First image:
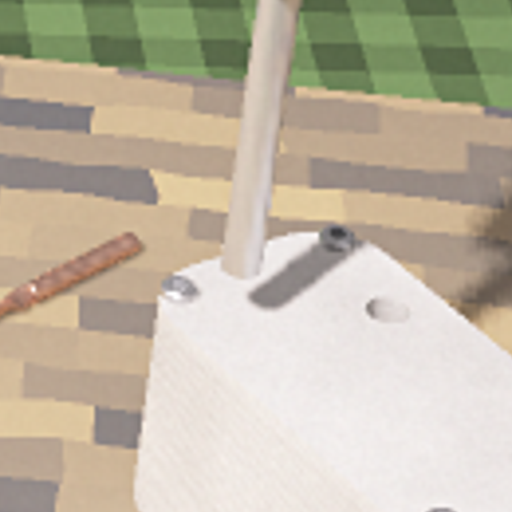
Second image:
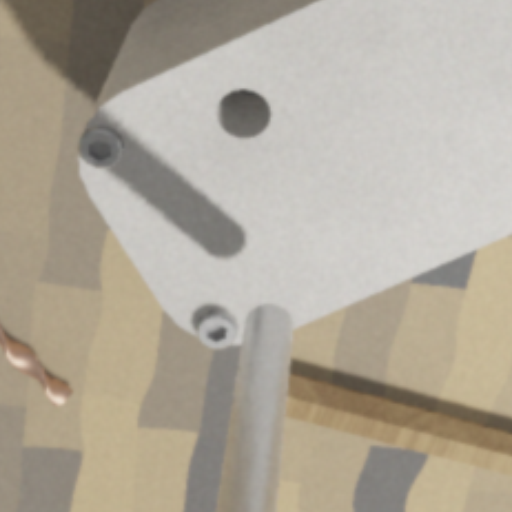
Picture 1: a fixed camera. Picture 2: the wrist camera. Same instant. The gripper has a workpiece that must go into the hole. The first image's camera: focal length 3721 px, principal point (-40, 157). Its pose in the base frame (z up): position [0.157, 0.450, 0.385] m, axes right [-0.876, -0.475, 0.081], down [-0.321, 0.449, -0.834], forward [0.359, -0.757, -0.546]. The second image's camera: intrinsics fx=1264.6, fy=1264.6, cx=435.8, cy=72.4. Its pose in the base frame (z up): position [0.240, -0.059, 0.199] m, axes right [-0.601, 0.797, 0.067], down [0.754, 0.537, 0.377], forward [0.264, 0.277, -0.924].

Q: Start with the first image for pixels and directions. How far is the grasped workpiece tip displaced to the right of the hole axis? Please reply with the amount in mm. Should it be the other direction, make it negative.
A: -24.3
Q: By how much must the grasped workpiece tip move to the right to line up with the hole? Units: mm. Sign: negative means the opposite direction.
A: 24.3
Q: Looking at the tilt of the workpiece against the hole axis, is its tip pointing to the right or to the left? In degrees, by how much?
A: right, 0.3°
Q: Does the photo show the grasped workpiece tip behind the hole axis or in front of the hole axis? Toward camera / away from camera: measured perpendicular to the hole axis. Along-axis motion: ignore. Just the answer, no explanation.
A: in front
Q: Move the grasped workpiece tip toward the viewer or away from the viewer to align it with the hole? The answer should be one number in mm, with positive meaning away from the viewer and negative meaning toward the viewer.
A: 11.0
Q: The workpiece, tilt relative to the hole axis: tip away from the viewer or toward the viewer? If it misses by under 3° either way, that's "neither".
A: neither
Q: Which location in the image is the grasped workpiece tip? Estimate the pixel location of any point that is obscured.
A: (241, 267)
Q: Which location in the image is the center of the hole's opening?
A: (387, 310)
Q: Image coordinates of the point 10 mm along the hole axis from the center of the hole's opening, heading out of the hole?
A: (396, 260)
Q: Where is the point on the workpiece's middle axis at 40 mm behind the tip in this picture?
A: (272, 51)
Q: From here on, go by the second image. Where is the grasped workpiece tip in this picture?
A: (269, 324)
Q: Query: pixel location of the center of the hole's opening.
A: (243, 113)
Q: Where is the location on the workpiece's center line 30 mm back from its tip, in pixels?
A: (251, 471)
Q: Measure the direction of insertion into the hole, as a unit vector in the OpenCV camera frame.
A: [-0.07, -0.38, 0.92]
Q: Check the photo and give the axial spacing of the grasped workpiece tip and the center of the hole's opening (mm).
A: 11.1 mm
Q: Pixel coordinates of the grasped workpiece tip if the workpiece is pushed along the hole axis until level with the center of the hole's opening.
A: (273, 281)
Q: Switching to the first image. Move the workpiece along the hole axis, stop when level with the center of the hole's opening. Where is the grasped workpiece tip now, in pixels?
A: (232, 324)
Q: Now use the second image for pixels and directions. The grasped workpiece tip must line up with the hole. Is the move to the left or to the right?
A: left
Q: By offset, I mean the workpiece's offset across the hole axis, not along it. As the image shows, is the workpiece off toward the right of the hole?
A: Yes
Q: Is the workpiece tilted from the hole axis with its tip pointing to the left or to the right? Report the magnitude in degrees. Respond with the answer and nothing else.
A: right, 0.7°
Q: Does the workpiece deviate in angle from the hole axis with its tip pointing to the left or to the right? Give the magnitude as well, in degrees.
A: right, 0.7°
